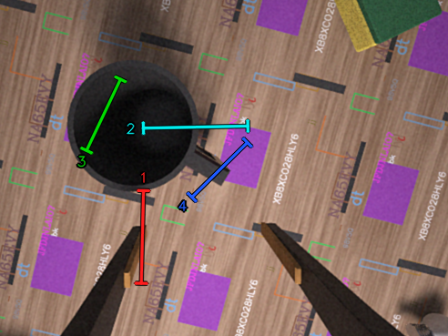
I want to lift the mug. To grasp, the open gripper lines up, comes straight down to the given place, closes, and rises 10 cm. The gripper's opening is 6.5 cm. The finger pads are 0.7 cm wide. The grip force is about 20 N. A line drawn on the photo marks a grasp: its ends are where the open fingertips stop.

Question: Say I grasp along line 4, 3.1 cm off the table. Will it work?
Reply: No.
